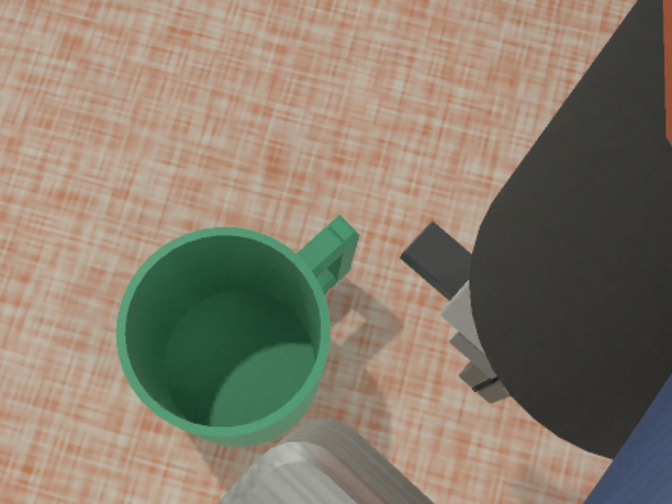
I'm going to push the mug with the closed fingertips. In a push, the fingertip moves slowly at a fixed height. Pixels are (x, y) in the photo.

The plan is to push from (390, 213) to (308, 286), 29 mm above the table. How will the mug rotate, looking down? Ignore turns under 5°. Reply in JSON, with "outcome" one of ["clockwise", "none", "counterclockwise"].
{"outcome": "none"}
